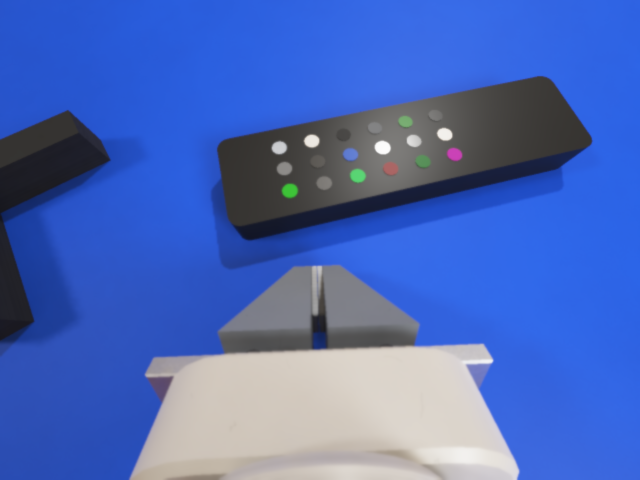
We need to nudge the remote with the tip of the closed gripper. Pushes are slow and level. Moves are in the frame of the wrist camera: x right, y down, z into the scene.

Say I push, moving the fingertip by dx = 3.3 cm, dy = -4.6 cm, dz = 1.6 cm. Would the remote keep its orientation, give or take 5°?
No.

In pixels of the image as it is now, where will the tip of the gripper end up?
(383, 177)

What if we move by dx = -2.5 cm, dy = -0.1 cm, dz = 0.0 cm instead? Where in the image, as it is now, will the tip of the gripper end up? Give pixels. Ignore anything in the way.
(260, 271)

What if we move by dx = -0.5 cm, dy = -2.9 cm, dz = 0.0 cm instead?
(305, 207)

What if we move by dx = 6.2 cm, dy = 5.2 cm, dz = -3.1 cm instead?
(505, 444)

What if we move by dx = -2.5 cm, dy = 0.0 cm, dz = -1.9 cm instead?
(248, 280)

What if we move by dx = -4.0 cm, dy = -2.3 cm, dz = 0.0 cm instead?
(224, 221)
